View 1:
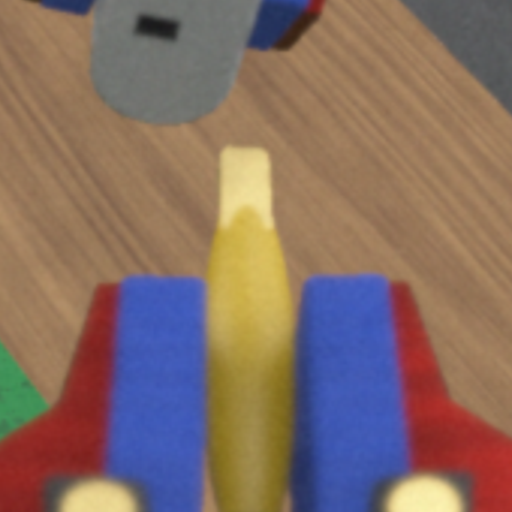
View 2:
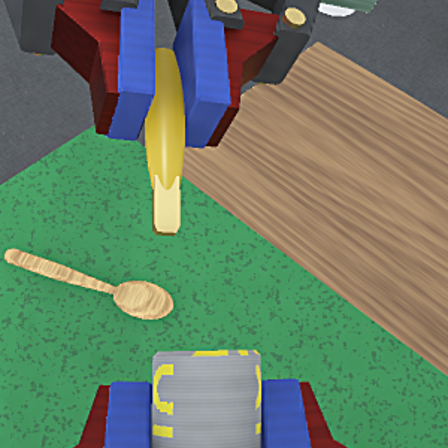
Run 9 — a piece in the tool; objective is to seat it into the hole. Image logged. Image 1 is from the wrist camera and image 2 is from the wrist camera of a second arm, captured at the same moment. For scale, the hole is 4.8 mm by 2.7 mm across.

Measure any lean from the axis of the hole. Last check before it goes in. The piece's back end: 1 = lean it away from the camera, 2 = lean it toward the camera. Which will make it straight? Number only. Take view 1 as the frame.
2
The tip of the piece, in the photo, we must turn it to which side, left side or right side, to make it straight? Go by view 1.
left
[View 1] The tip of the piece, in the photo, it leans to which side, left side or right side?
right
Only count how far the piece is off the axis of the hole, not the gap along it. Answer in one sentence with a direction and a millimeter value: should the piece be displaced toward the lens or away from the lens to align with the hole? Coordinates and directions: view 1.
It should be displaced 3.2 mm toward the lens.
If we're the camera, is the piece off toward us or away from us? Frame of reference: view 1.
away from us
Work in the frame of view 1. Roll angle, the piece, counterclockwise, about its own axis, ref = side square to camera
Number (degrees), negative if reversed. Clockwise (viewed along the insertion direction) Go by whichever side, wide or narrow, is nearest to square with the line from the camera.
-7
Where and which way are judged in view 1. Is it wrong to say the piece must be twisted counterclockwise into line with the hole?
Yes
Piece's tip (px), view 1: (243, 153)
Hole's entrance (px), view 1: (157, 27)
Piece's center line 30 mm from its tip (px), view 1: (249, 417)
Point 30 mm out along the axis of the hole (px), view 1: (159, 195)
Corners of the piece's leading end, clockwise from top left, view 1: (227, 146), (260, 147), (258, 159), (225, 158)
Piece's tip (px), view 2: (166, 234)
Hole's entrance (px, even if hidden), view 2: (217, 352)
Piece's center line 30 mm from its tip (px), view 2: (164, 90)
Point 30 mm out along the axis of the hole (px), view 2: (214, 177)
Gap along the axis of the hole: 20.2 mm
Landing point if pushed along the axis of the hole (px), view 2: (165, 352)
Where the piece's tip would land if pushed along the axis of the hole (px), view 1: (230, 46)
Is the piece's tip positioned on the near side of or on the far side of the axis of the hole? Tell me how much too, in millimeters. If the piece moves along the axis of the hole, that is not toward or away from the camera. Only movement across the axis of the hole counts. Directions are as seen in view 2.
Far side, 0.3 mm
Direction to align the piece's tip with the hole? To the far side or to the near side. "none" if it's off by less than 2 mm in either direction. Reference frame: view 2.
none
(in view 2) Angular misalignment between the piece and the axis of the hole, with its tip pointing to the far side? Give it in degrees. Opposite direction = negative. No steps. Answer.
-10
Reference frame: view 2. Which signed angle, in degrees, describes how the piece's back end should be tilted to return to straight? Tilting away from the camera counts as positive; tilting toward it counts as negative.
-10°
